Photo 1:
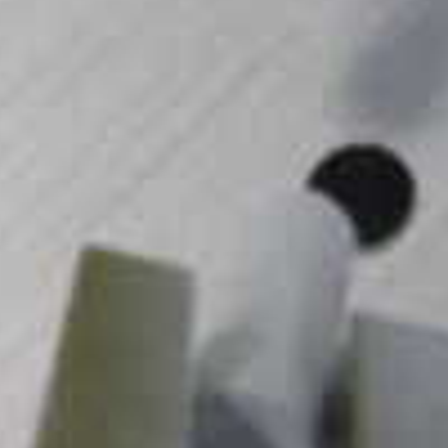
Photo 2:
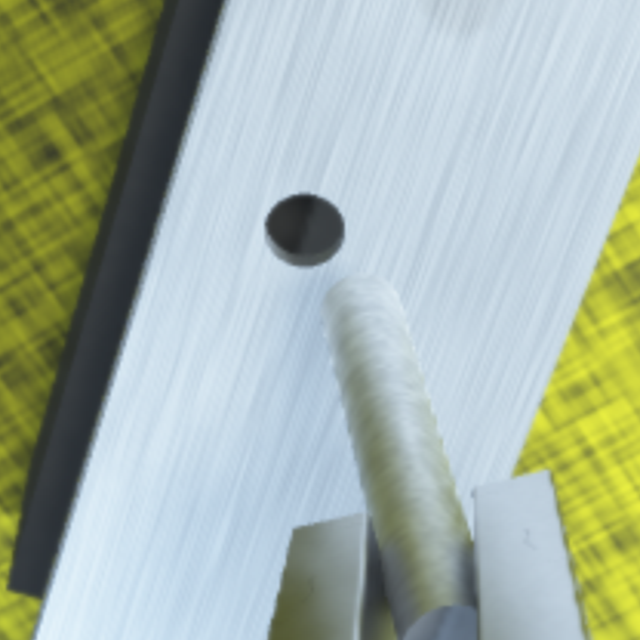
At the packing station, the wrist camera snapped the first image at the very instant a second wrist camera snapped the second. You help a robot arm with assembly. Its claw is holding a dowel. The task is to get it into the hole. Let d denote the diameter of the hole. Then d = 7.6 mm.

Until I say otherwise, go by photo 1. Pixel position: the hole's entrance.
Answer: (360, 199)
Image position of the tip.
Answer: (297, 247)
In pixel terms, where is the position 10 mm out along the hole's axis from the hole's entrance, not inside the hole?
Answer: (371, 231)
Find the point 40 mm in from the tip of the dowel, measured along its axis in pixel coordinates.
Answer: (255, 396)
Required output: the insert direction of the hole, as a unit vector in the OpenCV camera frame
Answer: [-0.02, -0.23, 0.97]
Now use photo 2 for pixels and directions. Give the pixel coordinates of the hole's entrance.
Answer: (304, 230)
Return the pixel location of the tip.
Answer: (361, 311)
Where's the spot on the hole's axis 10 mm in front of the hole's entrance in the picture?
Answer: (304, 279)
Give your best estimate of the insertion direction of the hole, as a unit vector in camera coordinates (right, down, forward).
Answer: [-0.02, -0.52, 0.85]
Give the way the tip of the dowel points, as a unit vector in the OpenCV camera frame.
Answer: [-0.13, -0.49, 0.86]
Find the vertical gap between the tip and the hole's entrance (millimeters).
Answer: 19.5 mm
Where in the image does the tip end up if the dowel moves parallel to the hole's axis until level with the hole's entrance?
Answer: (358, 214)
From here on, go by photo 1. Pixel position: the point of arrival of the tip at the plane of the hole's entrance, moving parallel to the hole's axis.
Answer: (281, 184)
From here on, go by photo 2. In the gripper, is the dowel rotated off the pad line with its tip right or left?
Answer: Left
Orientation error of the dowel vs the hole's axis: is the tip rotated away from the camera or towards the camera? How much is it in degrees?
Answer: Away, 2°
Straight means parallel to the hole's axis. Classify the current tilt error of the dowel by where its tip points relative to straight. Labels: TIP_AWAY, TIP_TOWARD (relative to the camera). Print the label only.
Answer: TIP_AWAY
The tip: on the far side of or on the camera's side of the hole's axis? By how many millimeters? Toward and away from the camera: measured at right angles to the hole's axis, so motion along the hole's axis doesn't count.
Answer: Camera's side, 1.6 mm
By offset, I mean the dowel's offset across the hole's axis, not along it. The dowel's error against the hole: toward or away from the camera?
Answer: Toward
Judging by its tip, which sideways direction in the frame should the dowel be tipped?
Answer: Right
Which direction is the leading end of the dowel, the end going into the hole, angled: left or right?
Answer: left
